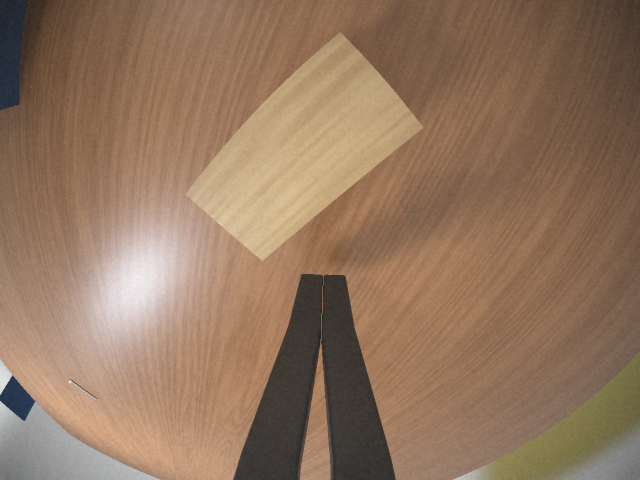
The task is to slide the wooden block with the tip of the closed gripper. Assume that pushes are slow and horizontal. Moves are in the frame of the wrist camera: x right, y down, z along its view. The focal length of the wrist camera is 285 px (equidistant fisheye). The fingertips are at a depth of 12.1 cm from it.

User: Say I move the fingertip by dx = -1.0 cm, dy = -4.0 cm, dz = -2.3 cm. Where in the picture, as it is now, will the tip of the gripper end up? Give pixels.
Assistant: (295, 181)

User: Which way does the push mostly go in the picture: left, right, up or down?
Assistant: up

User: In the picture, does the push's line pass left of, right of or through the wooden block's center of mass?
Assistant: Left of it

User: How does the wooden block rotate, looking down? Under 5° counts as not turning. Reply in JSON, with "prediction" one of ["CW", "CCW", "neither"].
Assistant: {"prediction": "CW"}

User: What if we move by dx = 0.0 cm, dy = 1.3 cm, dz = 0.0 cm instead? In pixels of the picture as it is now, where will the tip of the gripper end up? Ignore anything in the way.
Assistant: (323, 313)

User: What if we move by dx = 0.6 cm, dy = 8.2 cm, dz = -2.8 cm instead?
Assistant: (336, 475)
